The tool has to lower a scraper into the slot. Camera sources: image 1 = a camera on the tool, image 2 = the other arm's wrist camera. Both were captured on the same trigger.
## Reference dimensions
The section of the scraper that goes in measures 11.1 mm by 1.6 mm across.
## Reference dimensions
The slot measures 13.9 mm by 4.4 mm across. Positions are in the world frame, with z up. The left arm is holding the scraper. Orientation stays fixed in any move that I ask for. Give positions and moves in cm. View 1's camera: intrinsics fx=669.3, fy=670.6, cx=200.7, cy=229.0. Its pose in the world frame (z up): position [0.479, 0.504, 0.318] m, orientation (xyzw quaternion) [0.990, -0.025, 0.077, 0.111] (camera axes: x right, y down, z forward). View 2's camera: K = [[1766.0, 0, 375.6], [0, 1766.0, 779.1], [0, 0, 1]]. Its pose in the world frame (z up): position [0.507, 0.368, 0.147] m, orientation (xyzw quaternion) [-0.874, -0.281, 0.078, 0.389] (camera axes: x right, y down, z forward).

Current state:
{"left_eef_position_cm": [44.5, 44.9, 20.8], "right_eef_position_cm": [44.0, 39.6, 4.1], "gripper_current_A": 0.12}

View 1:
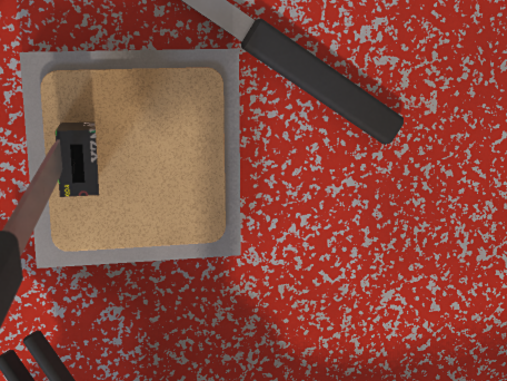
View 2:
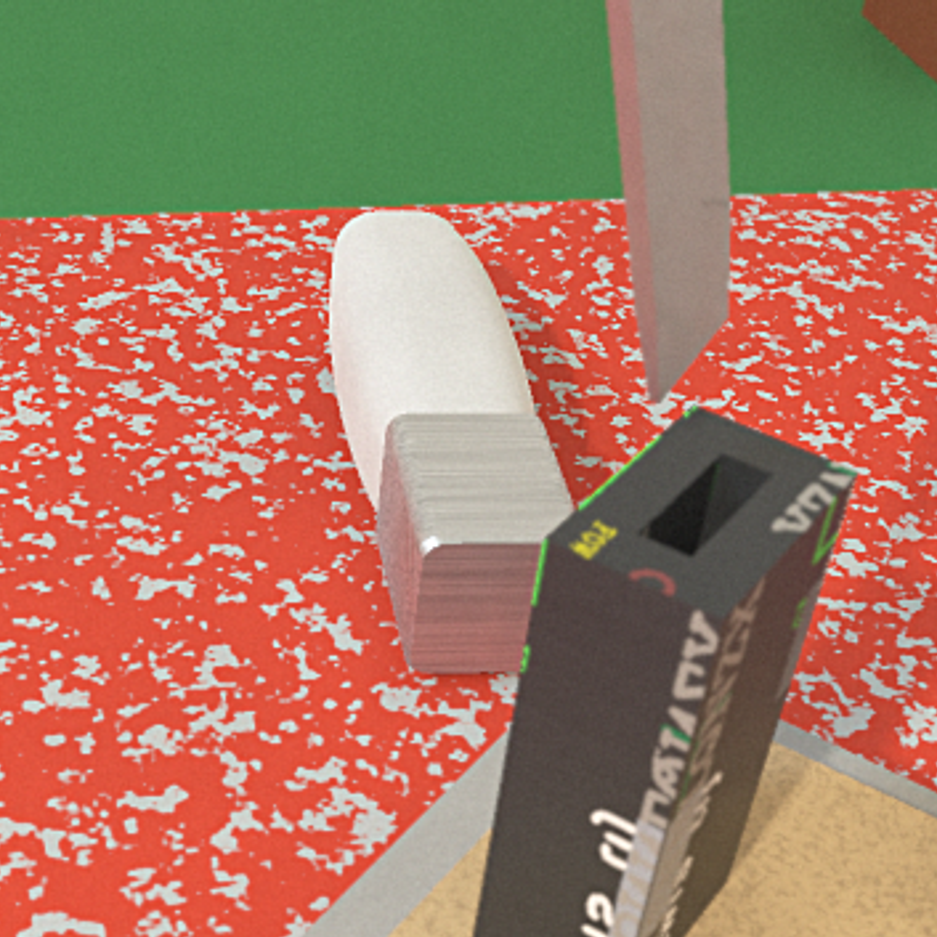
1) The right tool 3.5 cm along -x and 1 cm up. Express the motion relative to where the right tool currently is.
[-3.5, 0.0, 1.0]
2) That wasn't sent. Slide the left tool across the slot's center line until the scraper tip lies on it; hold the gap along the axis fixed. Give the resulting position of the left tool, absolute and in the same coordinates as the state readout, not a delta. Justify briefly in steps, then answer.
Now at [44.5, 44.9, 20.8]
Move by [0.5, -0.4, 0.0]
x: 44.5 + 0.5 = 45.0
y: 44.9 - 0.4 = 44.5
z: 20.8 + 0.0 = 20.8
Final answer: [45.0, 44.5, 20.8]
